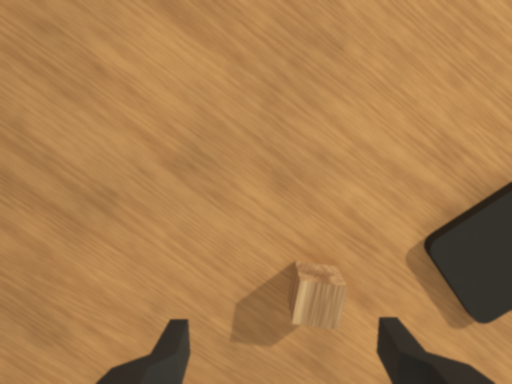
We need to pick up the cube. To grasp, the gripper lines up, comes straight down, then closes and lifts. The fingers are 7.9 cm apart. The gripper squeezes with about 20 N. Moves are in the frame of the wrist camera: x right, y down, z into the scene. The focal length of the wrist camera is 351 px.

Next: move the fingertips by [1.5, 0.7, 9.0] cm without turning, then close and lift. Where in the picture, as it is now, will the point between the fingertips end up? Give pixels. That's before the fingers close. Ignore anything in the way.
[295, 291]

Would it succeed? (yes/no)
yes
